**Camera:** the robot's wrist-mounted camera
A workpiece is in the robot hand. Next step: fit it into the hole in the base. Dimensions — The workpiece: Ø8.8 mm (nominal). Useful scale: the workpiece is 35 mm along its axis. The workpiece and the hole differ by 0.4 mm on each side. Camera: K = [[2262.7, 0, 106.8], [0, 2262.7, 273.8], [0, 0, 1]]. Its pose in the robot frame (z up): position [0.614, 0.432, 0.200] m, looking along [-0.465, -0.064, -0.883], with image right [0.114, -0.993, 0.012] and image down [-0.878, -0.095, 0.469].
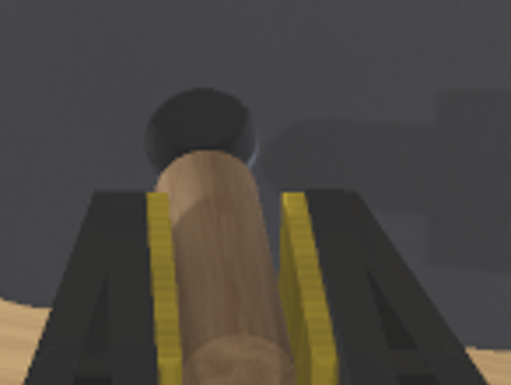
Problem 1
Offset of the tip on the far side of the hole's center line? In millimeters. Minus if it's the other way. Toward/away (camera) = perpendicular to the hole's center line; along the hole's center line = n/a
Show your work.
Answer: Tip at (205, 190), hole at (202, 140)
Gap along the axis ≈ 6.8 mm
Pushed straight in, it lands at (201, 157)
Its miss has a component of 16.4 px farther from the camera
Scale that way ≈ 10.25 px/mm
Offset = 16.4 / 10.25 = 1.6 mm
=> 1.6
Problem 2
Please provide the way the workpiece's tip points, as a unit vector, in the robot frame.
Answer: [-0.01, 0.02, -1.00]
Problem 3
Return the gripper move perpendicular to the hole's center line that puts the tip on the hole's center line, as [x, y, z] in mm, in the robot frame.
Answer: [1.6, 0.1, 0.0]
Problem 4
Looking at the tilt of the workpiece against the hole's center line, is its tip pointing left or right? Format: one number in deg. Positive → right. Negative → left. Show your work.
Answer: Tip at (205, 190)
30 mm back along its center line: (233, 363)
If it were straight, that would be at (225, 367)
The difference has a component of 8.9 px right
At about 13.48 px/mm, that's 8.9 / 13.48 = 0.7 mm
Its rear end leans asin(0.7 / 30) = 1° that way, so its tip points left
=> -1
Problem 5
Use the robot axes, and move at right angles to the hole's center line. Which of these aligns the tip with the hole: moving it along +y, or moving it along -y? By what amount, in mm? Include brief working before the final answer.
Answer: Move right ≈ 0.3 mm, along [0.24, -0.97, 0.00]
Move farther from the camera ≈ -1.6 mm, along [-0.97, -0.24, 0.00]
y: 0.3 × -0.97 + -1.6 × -0.24 = 0.1 mm
=> 0.1 mm +y
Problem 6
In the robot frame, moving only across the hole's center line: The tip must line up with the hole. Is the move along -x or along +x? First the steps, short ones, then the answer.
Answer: Move right ≈ 0.3 mm, along [0.24, -0.97, 0.00]
Move farther from the camera ≈ -1.6 mm, along [-0.97, -0.24, 0.00]
x: 0.3 × 0.24 + -1.6 × -0.97 = 1.6 mm
=> +x
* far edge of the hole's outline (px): (207, 188)
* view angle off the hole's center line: 25°
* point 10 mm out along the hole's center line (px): (208, 189)
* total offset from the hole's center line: 1.6 mm
